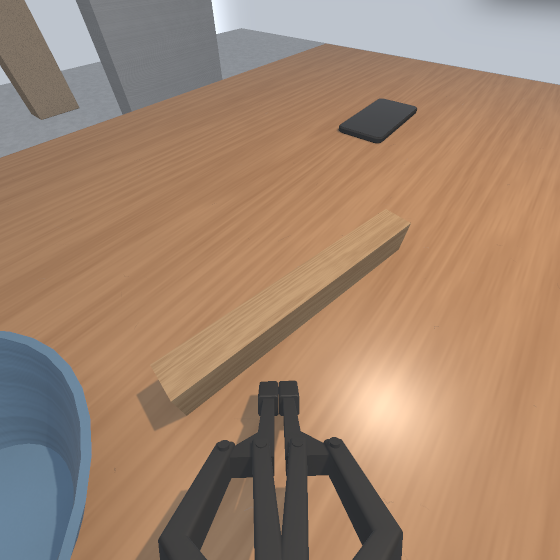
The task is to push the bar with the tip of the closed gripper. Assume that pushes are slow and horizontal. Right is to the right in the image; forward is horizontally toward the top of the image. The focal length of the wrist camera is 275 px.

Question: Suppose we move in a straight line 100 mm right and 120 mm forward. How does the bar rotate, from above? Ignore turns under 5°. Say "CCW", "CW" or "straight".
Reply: straight

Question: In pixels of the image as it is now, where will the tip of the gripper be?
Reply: (394, 246)
